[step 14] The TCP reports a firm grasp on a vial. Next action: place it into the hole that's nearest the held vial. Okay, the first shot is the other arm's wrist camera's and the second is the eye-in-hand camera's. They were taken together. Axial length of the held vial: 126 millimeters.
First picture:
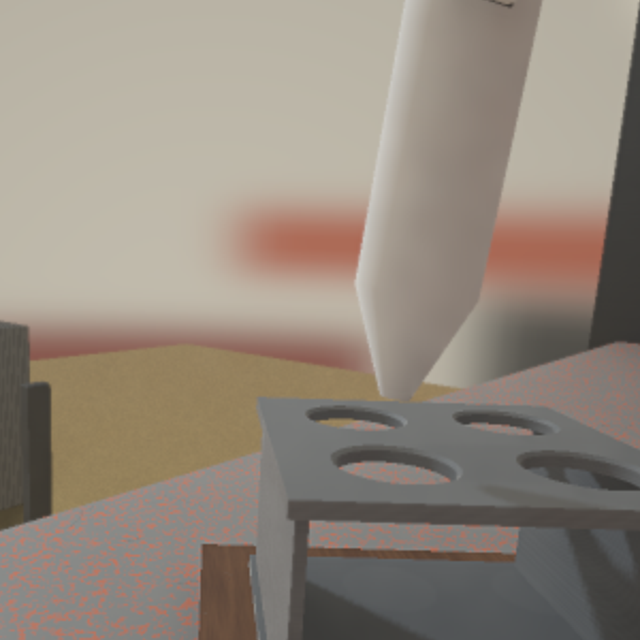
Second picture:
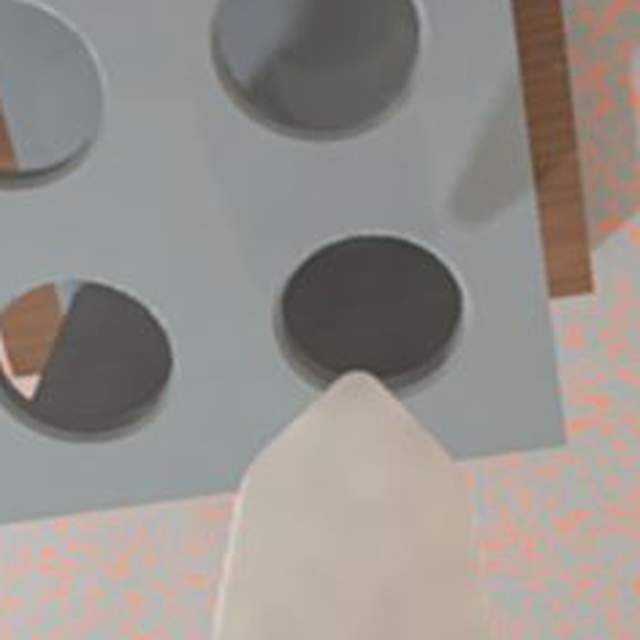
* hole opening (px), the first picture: (394, 463)
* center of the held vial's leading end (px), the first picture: (395, 397)
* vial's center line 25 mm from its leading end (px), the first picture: (416, 289)
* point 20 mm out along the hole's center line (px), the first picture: (402, 378)
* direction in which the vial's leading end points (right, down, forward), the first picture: [-0.14, 0.97, 0.19]
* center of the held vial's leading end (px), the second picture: (358, 394)
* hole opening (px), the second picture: (372, 319)
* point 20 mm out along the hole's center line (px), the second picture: (377, 413)
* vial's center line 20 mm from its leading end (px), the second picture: (355, 496)
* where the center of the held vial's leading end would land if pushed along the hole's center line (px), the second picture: (356, 326)
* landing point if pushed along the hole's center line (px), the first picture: (389, 459)
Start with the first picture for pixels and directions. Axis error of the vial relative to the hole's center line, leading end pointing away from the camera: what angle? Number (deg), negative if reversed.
-3
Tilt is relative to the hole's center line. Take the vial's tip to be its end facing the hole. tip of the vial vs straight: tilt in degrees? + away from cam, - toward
-3°
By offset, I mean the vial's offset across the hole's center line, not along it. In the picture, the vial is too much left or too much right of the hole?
Too much left
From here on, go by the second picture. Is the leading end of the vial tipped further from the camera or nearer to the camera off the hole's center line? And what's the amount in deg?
further, 6°
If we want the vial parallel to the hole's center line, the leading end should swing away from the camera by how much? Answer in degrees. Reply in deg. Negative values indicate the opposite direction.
-6
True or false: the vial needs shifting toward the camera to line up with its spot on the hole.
True
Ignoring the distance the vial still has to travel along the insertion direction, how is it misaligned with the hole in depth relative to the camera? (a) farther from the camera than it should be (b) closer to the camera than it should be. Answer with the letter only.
a
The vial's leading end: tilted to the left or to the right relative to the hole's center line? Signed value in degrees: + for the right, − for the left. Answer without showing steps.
2
